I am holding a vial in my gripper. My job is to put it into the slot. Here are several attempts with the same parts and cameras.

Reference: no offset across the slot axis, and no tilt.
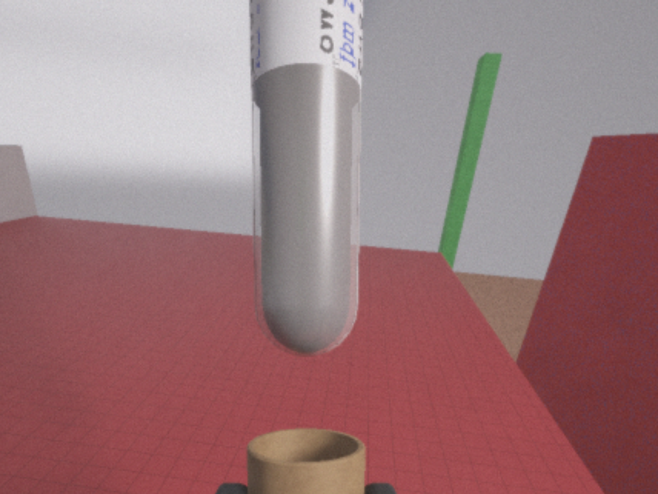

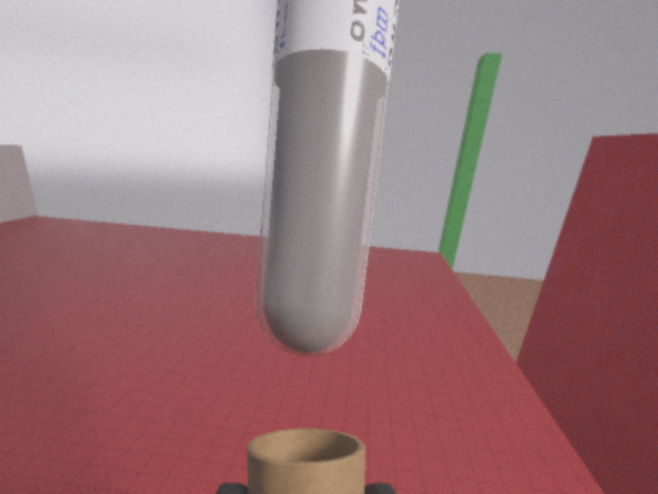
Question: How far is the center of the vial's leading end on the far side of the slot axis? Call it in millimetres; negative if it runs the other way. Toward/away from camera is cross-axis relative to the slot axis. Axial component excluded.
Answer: -1.8
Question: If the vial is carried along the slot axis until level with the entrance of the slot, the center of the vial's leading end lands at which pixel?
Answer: (303, 446)

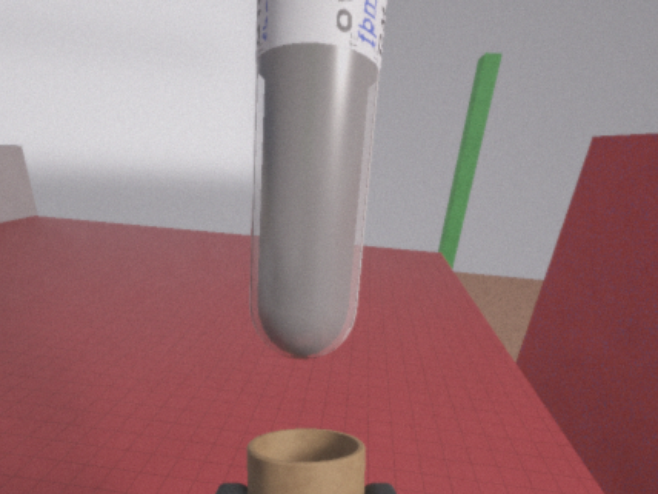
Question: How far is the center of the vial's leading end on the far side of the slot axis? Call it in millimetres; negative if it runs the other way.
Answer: -2.1
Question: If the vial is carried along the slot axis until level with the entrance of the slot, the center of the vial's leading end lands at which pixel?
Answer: (300, 446)

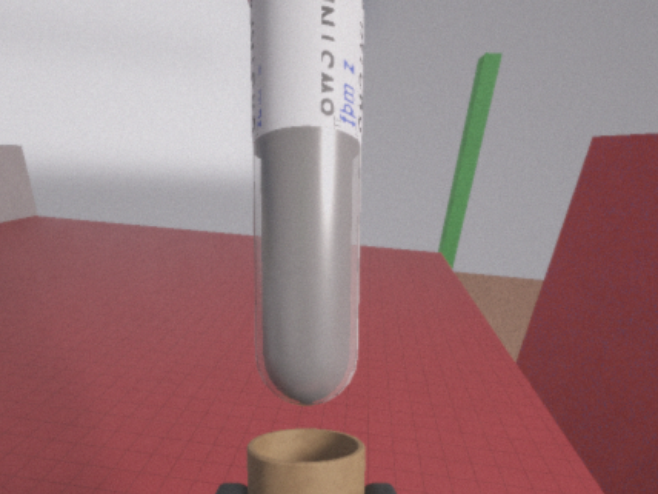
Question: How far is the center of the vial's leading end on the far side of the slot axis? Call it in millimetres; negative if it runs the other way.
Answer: -0.5
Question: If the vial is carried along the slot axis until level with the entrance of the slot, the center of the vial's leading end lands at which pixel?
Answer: (306, 444)

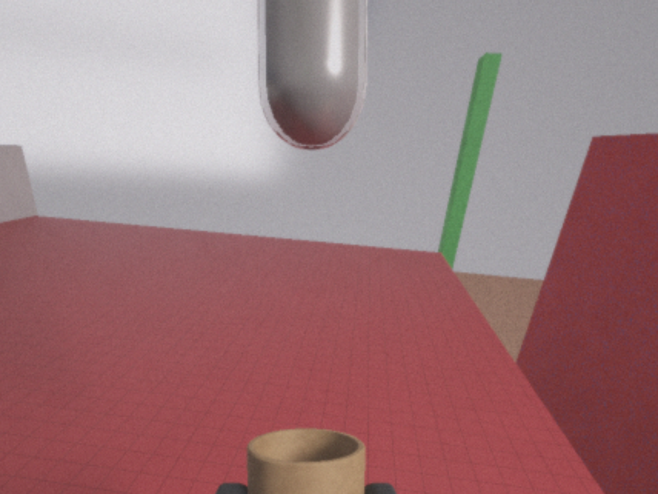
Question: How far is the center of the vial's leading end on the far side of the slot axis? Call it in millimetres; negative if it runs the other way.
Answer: 1.7
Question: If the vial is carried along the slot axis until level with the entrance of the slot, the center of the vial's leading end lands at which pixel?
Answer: (311, 441)

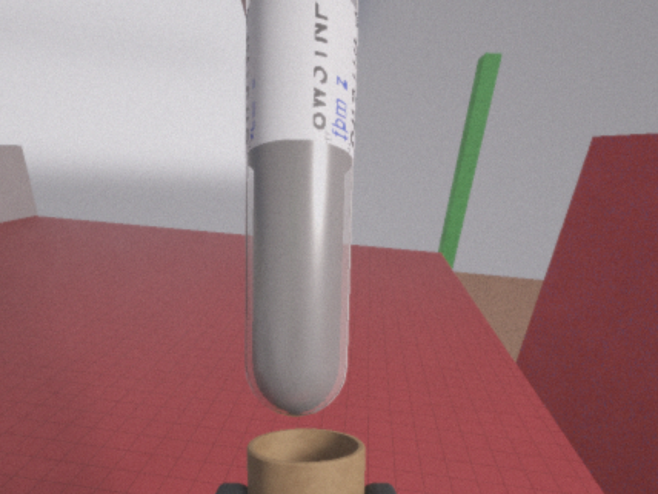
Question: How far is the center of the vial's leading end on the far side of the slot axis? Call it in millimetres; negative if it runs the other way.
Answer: -1.2
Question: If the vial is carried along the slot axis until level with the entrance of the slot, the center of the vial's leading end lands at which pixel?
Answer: (295, 445)

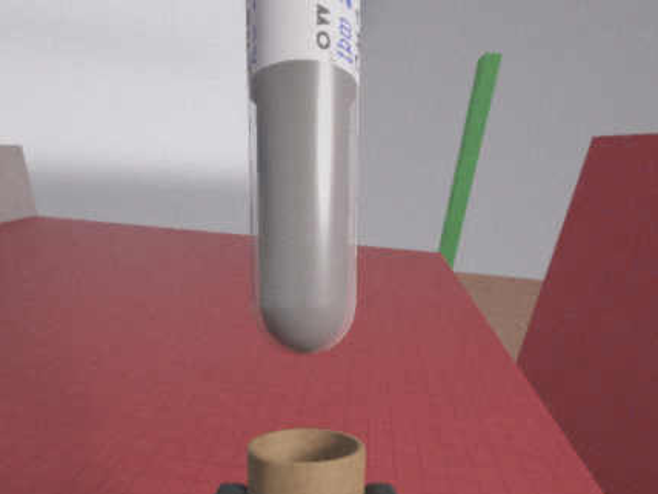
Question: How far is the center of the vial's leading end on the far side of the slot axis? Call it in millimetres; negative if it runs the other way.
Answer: -0.6
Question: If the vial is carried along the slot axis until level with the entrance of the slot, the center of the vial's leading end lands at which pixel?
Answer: (303, 444)

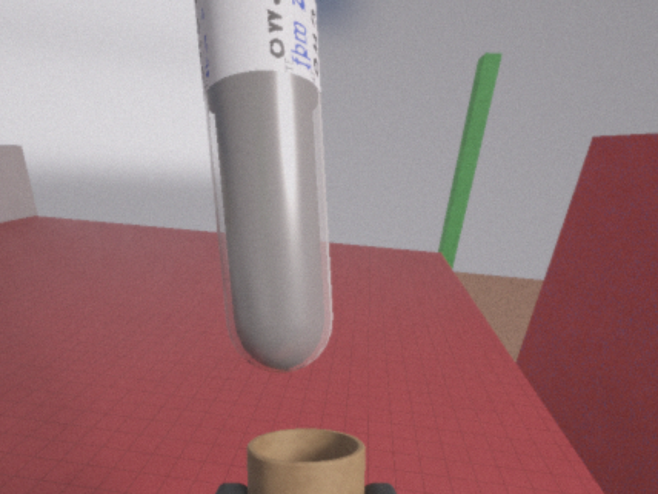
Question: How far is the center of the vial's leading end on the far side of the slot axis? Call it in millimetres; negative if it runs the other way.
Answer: -2.4
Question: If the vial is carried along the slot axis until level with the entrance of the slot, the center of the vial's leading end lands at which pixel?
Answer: (284, 447)
